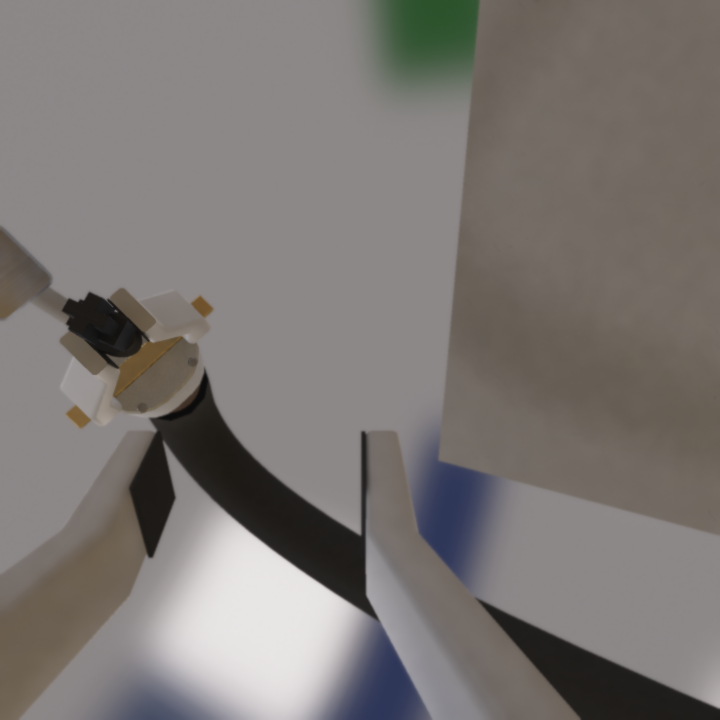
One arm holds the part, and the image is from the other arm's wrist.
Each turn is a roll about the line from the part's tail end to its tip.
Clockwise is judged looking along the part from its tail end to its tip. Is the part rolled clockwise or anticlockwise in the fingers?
Clockwise
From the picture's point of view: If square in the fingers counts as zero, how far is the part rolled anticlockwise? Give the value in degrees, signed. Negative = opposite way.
20
